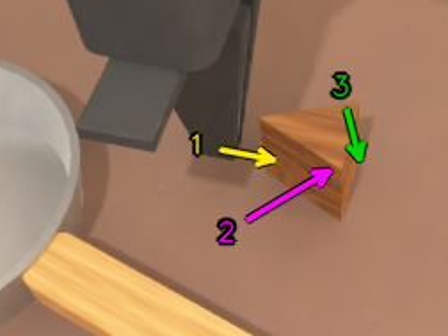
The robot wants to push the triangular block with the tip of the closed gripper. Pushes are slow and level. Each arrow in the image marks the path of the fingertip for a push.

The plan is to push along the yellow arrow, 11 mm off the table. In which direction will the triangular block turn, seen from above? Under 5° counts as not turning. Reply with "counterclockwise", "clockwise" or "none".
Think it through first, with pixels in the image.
The push goes from [221, 149] to [272, 159].
In the image, it goes mostly right.
The center of mass is at [320, 157]. Projected to the push's height, it's at [321, 168].
The push's line passes through the center of mass.
Pushing right, through the center of mass, slides it with almost no turn.
Answer: none
